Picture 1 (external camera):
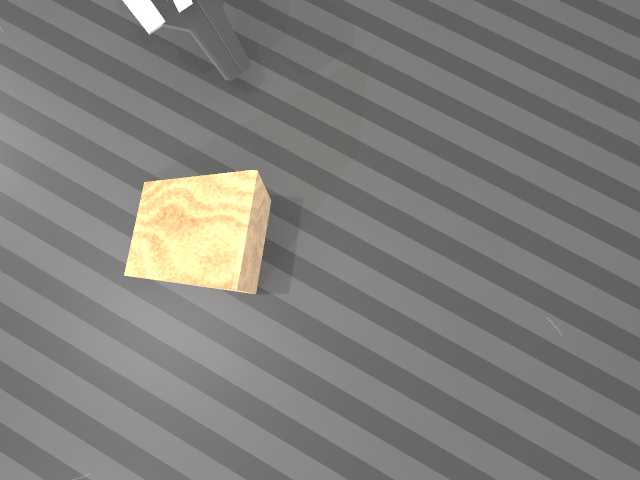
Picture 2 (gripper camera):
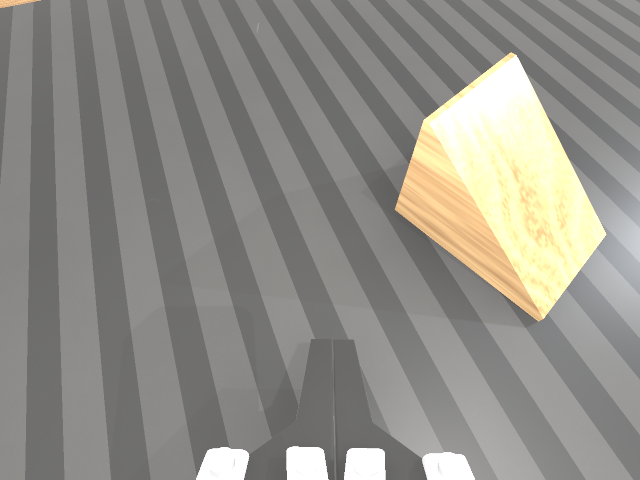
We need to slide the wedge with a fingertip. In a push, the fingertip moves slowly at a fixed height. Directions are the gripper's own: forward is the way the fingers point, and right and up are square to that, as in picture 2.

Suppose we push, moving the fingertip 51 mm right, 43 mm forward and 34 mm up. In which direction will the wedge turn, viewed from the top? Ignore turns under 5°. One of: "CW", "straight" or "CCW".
straight

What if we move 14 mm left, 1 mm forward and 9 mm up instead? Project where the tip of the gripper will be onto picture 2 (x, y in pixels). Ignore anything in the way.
(283, 333)

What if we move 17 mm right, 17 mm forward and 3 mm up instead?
(383, 316)
